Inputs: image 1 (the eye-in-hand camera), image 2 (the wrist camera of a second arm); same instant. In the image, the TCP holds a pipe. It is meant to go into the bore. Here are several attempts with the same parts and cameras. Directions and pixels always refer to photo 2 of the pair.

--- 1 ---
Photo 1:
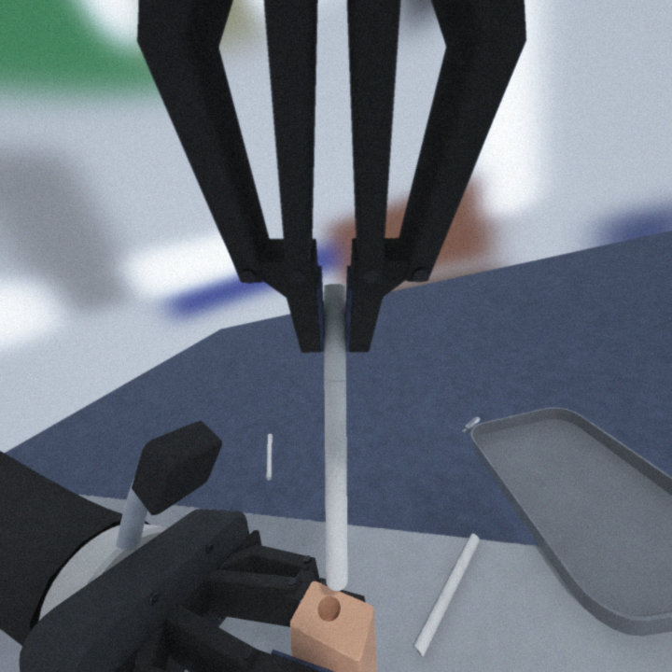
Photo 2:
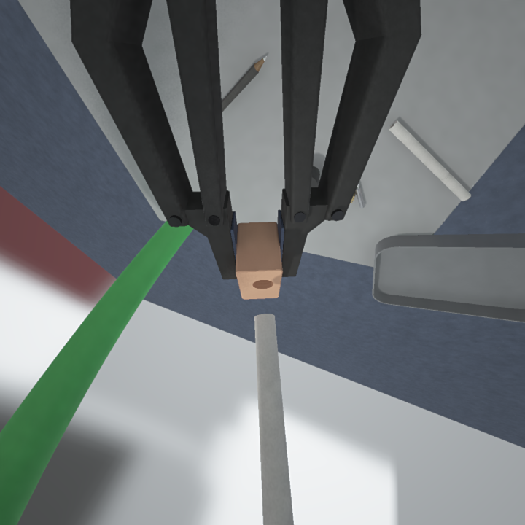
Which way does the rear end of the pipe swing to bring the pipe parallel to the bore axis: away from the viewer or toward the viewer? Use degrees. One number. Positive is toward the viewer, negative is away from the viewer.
2
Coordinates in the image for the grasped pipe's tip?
(264, 316)
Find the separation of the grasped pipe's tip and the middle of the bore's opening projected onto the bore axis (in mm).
14 mm

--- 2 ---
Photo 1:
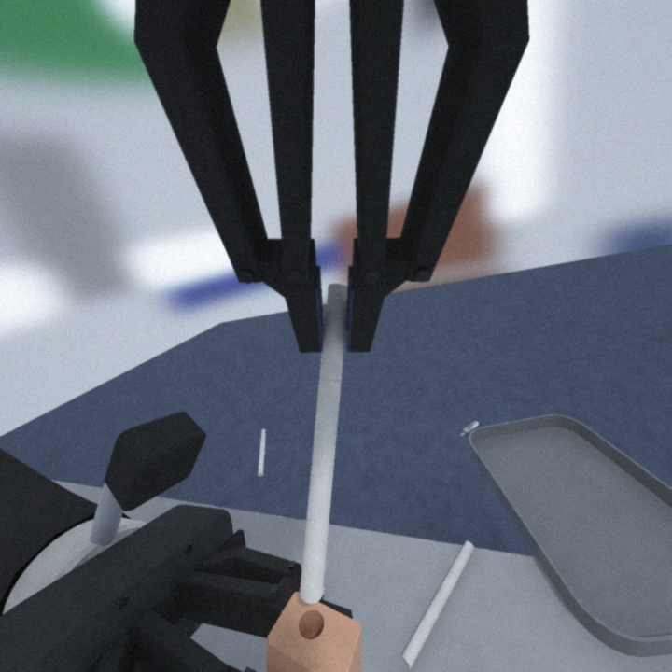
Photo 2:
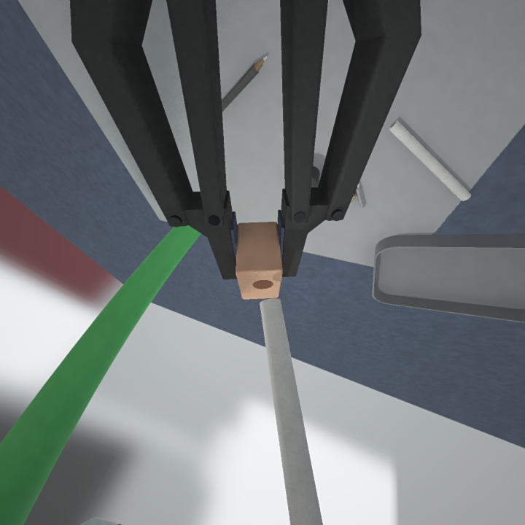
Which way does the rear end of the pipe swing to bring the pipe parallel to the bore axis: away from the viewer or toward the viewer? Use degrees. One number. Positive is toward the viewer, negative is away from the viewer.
4
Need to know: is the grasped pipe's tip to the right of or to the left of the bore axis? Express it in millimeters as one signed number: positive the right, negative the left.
3
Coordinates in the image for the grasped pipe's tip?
(270, 301)
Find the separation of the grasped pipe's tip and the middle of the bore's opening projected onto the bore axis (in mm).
9 mm

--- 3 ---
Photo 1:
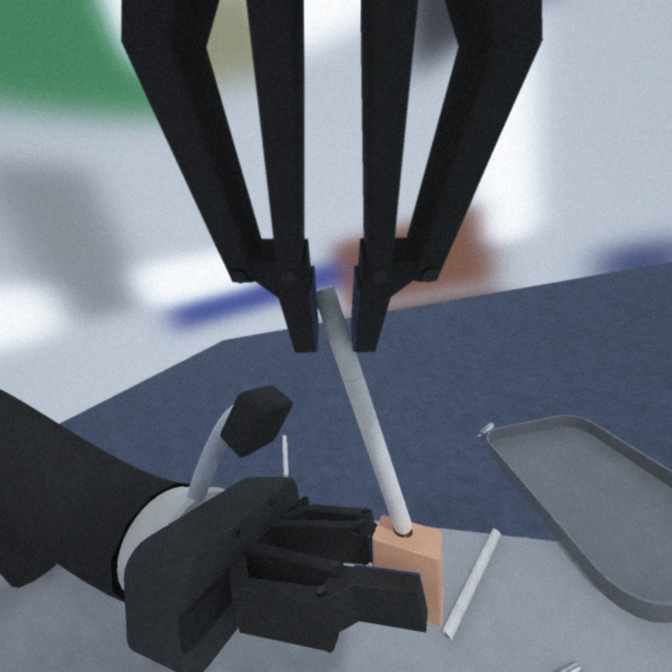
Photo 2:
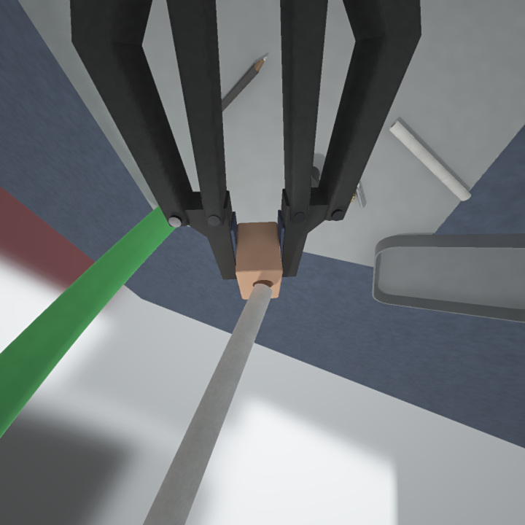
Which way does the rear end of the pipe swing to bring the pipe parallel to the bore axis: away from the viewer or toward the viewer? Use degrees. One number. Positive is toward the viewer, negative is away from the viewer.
-11
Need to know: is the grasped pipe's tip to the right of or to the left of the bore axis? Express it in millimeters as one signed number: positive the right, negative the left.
0
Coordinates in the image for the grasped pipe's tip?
(263, 289)
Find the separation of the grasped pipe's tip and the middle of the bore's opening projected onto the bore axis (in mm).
3 mm

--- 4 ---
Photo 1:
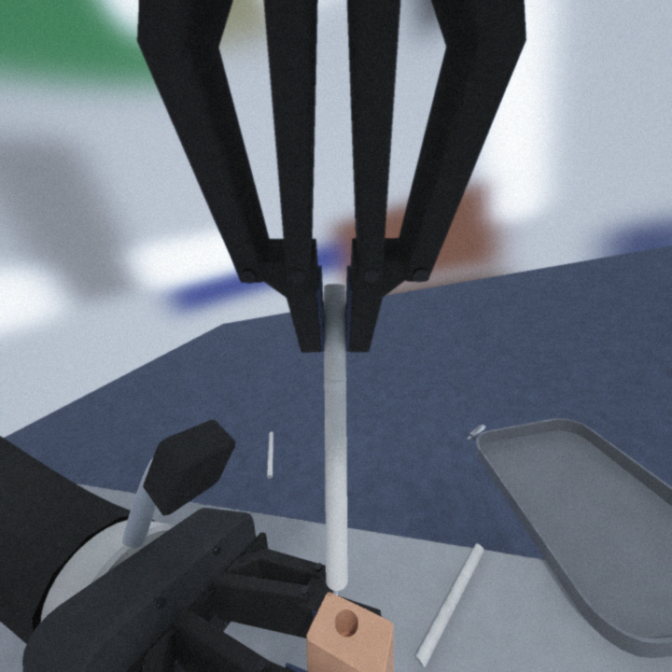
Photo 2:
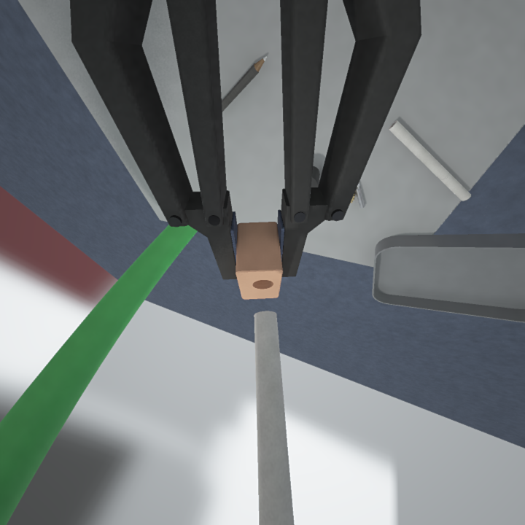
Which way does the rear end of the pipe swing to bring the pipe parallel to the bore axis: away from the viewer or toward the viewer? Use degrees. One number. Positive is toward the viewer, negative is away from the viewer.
0
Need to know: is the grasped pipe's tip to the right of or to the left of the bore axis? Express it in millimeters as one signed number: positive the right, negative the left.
0
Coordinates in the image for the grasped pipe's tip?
(265, 314)
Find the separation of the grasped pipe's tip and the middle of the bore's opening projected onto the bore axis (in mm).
16 mm

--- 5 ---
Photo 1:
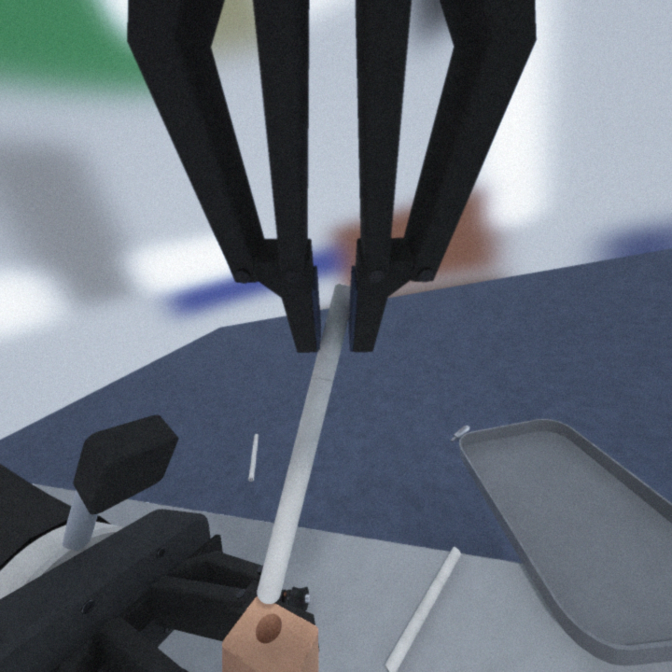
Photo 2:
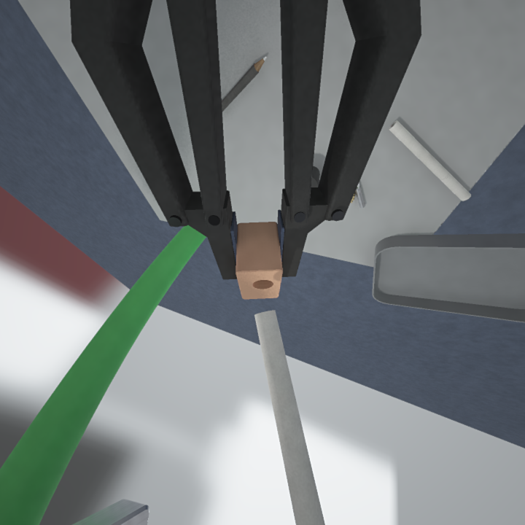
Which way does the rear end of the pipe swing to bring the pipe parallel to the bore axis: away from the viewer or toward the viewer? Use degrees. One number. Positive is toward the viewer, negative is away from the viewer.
12
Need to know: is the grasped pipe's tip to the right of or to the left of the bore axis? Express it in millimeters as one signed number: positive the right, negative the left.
0
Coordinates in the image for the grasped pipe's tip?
(264, 312)
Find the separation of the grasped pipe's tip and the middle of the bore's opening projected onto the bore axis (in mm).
14 mm

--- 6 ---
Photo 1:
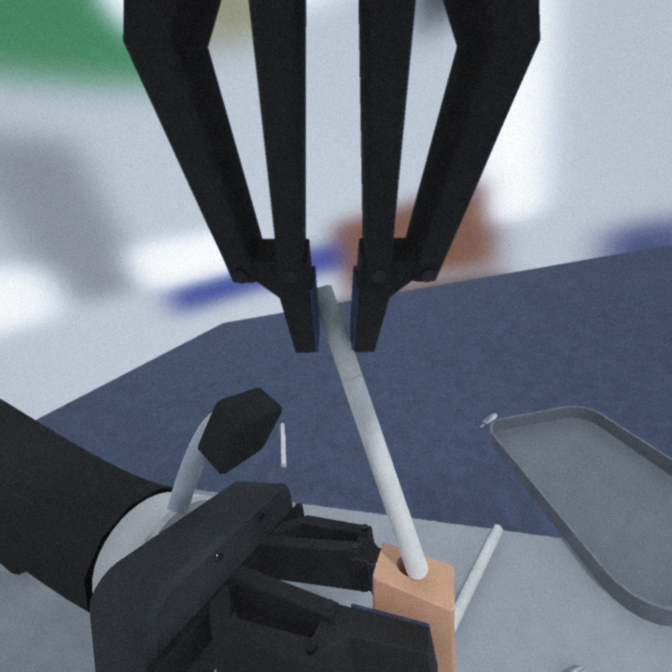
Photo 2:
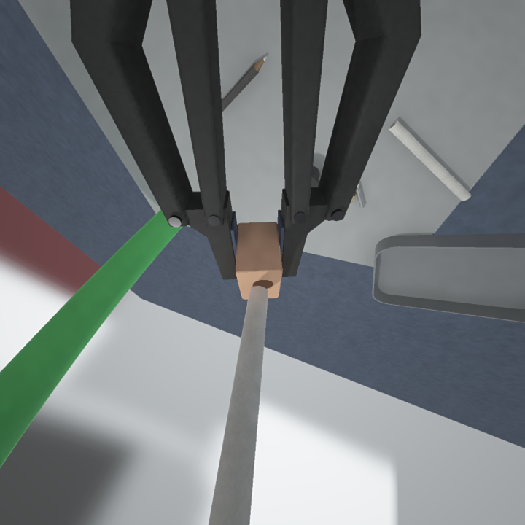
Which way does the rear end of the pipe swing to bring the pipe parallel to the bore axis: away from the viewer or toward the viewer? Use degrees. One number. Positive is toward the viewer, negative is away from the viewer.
-17
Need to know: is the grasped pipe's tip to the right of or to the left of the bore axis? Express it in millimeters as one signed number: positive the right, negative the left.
-2
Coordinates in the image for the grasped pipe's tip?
(258, 292)
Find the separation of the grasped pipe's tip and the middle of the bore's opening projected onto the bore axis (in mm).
2 mm
